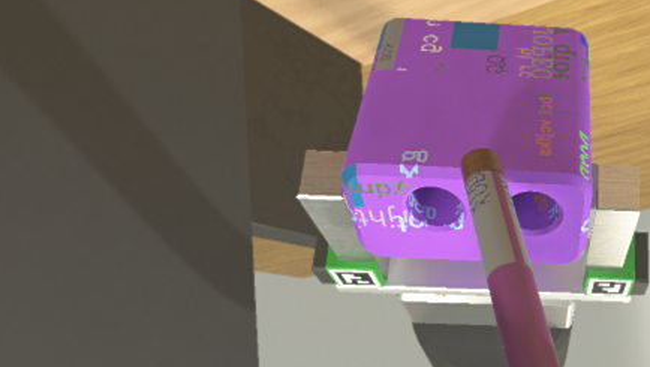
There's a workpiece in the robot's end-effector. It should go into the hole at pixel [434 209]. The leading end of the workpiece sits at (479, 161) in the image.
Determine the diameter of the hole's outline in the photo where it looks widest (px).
57 px

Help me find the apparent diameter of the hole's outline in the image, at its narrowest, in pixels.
38 px

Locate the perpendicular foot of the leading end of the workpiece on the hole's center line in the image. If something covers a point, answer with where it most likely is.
(432, 216)

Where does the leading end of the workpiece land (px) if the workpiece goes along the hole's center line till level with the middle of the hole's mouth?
(480, 154)

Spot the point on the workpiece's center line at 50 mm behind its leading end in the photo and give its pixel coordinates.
(520, 316)

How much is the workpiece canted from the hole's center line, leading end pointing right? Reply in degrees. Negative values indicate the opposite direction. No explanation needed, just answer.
-14

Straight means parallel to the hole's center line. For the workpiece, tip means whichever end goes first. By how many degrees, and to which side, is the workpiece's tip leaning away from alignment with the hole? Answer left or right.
14 degrees, left

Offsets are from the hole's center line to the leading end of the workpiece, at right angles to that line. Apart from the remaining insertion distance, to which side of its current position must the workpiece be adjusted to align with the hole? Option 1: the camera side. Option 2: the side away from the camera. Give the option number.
2

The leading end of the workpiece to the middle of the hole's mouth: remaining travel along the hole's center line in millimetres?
3 mm

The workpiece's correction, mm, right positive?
-10 mm

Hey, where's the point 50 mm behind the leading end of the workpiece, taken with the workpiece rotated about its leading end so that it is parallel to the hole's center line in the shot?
(461, 324)

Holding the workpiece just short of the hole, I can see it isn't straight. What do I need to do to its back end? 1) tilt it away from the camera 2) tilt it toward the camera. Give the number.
1

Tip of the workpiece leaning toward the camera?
No
